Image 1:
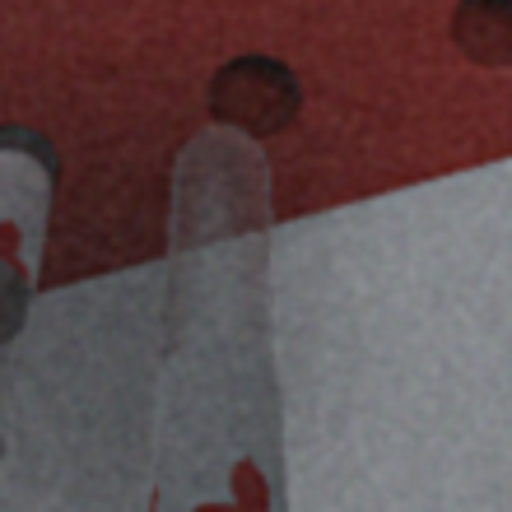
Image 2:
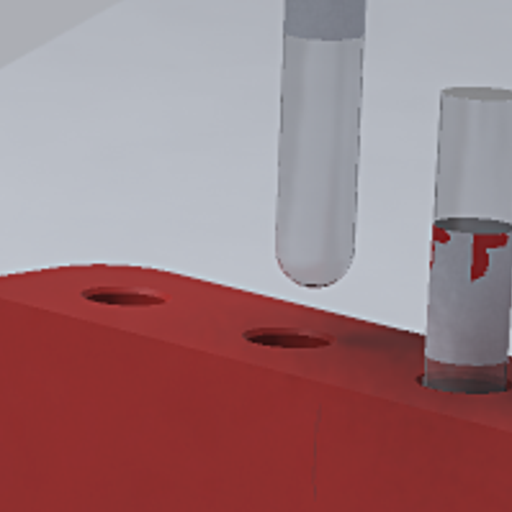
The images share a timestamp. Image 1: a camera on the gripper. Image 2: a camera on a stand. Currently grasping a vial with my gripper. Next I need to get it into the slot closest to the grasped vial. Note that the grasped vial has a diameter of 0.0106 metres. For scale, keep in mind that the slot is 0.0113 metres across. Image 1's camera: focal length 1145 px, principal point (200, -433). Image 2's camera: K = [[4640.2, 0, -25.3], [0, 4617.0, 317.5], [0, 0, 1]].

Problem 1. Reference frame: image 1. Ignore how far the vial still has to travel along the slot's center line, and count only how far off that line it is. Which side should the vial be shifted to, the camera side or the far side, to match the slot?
The camera side, 0.6 mm.
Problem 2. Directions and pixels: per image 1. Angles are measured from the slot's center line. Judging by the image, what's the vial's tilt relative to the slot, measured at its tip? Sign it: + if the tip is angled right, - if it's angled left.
2°
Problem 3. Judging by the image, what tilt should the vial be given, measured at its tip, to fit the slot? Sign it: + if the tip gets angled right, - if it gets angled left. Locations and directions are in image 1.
-2°
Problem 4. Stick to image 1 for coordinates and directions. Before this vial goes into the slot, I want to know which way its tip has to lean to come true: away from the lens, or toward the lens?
Toward the lens
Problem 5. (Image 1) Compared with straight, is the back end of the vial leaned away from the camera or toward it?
Toward the camera
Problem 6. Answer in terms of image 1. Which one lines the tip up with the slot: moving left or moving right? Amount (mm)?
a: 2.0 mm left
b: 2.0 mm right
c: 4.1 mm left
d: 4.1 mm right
d
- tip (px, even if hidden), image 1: (222, 148)
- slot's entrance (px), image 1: (253, 100)
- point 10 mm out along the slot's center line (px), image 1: (258, 153)
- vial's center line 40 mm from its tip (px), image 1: (218, 451)
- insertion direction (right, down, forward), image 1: [-0.01, -0.14, 0.99]
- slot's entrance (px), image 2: (289, 337)
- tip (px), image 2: (313, 286)
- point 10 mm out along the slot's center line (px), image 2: (293, 264)
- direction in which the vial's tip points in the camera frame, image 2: [-0.02, 0.97, 0.25]
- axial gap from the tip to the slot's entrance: 7.9 mm
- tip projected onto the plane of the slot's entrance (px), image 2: (310, 343)
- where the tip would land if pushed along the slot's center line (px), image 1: (220, 107)
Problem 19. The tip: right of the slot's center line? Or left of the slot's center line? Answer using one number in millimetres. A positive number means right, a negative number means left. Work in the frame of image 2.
2.8
